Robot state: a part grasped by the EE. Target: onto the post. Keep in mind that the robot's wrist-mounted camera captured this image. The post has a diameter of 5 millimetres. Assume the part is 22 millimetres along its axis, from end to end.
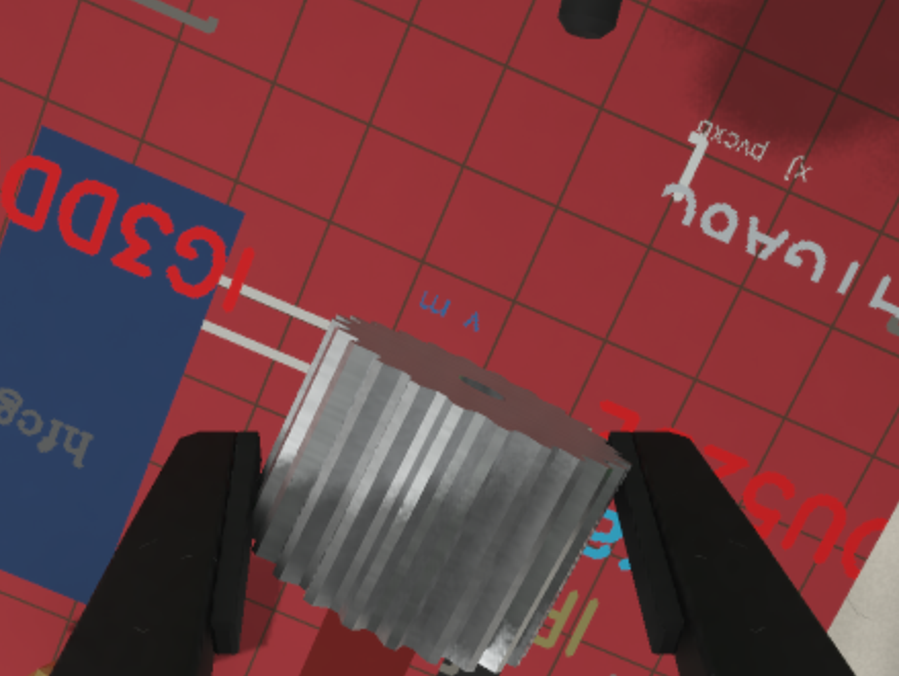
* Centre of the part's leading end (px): (482, 388)
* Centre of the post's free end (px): (583, 34)
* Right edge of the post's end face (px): (601, 37)
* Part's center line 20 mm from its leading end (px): (394, 560)
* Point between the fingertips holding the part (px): (433, 444)
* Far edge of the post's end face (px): (582, 37)
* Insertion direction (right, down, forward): [0.21, -0.95, -0.21]
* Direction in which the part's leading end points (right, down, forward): [0.43, -0.87, -0.23]
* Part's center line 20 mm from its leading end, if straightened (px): (436, 576)
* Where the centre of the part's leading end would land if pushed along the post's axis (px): (564, 45)

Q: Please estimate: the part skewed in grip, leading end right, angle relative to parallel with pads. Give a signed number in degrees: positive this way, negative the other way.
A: 25

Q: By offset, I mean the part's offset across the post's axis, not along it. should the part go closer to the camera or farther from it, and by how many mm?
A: closer to the camera, 6.5 mm

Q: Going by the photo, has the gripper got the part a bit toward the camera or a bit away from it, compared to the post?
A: A bit away from the camera, 6.5 mm.

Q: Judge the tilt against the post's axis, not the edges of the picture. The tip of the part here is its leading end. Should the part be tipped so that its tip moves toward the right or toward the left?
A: Its tip should move toward the left.
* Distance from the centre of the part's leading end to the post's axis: 6.6 mm
